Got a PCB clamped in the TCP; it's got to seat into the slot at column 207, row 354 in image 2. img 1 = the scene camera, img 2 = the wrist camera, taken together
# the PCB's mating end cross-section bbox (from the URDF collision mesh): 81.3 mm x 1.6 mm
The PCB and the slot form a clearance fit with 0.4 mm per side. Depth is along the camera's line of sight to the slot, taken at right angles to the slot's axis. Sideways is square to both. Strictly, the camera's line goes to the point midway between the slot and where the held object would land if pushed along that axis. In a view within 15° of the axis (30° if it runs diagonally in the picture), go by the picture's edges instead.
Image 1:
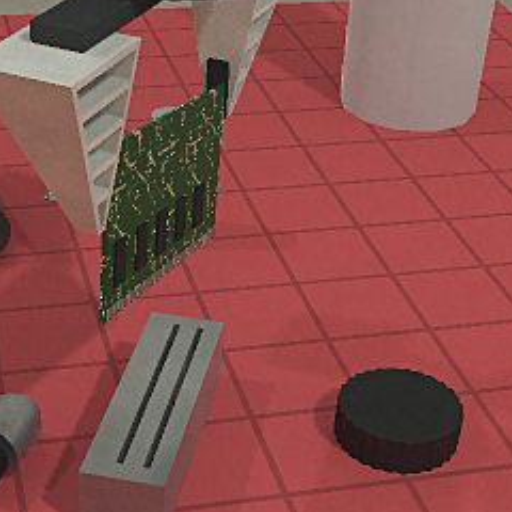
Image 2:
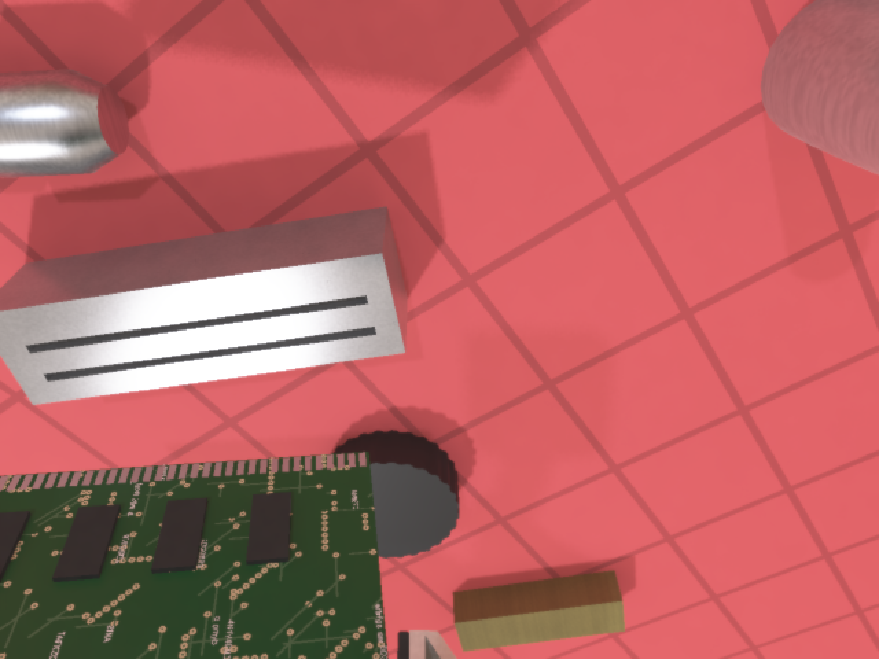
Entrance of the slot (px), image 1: (175, 392)
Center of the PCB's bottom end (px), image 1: (161, 276)
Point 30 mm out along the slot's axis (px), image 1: (178, 318)
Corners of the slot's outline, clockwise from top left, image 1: (196, 329), (203, 330), (150, 466), (143, 465)
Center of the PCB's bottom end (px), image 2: (143, 468)
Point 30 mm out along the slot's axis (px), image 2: (168, 443)
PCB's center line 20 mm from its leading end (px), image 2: (116, 559)
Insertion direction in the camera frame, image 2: [-0.02, -0.57, 0.82]
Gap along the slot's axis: 43 mm
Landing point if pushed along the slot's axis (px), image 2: (206, 331)
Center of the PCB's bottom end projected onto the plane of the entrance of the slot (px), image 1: (158, 385)
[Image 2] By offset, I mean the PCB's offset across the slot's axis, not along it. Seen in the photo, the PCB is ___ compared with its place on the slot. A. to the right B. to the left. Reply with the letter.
B
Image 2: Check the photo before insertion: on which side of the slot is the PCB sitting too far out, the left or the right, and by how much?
The left, 2 mm
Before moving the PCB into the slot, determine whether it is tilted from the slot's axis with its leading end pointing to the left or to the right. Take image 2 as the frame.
Left
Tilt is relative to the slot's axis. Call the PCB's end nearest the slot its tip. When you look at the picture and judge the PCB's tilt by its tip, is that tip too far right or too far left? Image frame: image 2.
The tip is too far left.
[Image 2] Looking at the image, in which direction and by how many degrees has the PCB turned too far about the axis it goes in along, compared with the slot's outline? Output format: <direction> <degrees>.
clockwise 12.3
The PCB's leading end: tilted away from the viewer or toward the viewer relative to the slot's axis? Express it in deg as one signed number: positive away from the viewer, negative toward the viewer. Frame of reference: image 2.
4.9
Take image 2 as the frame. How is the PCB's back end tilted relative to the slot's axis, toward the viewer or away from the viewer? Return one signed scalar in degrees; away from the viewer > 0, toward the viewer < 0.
-4.9
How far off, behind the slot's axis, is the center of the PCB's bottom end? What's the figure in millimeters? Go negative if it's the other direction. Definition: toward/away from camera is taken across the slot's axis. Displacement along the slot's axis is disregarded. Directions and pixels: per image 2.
-6
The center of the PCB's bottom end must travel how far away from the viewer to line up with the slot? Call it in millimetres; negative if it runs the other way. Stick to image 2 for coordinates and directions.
6
